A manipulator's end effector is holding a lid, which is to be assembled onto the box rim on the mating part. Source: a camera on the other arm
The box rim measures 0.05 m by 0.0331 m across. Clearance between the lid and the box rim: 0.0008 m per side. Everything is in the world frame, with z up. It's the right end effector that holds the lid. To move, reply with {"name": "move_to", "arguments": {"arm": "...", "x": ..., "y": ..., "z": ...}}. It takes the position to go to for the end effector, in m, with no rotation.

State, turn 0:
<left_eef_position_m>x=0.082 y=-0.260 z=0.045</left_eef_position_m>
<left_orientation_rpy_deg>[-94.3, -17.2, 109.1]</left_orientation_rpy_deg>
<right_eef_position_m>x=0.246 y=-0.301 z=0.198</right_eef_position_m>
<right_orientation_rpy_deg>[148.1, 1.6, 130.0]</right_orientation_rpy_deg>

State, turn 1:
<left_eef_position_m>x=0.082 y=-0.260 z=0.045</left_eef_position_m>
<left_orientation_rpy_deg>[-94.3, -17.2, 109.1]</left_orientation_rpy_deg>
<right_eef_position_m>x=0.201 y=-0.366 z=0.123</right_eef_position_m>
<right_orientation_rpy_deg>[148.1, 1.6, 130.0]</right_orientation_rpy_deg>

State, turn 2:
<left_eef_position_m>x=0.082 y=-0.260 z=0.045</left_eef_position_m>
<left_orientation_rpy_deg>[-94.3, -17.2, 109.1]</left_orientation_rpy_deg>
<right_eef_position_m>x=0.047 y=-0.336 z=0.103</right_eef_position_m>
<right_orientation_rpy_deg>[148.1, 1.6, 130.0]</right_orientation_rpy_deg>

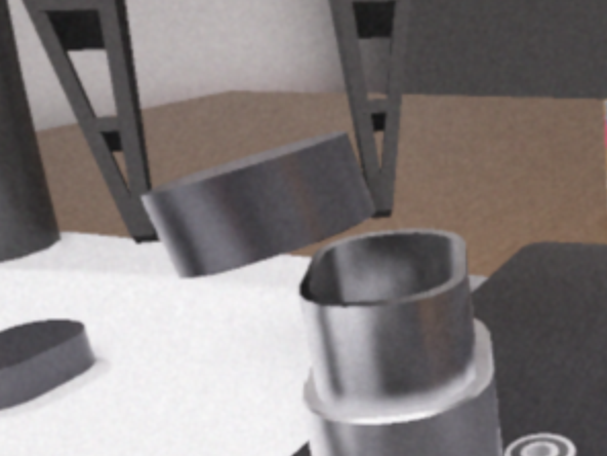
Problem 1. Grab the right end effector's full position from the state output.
x=0.047 y=-0.336 z=0.103
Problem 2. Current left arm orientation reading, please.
[-94.3, -17.2, 109.1]
